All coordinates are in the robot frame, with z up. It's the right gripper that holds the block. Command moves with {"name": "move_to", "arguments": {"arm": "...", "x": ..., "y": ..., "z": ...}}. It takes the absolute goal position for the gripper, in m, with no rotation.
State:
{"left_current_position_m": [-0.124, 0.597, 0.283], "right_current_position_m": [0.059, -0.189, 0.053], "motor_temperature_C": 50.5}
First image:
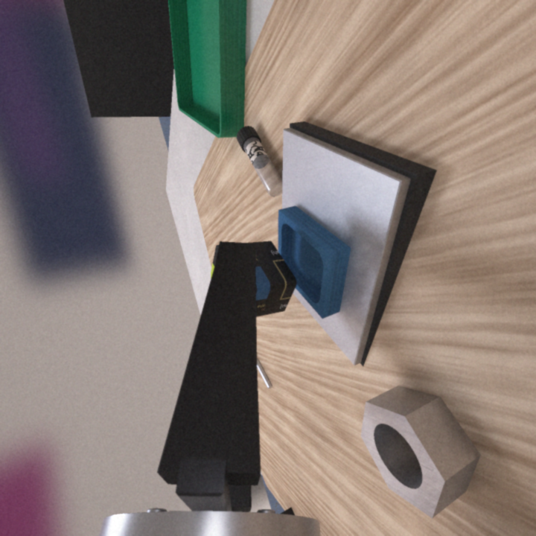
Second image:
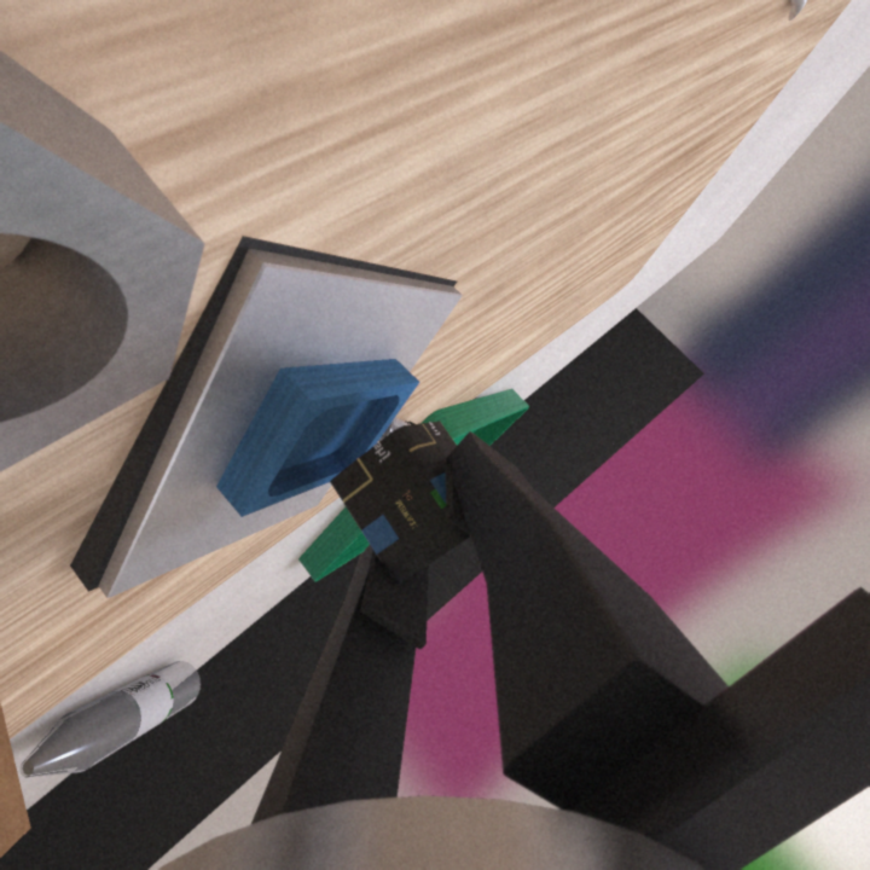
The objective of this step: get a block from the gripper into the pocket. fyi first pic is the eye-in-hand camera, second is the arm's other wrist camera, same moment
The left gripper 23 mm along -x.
{"name": "move_to", "arguments": {"arm": "left", "x": -0.147, "y": 0.597, "z": 0.283}}
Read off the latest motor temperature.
50.5 C
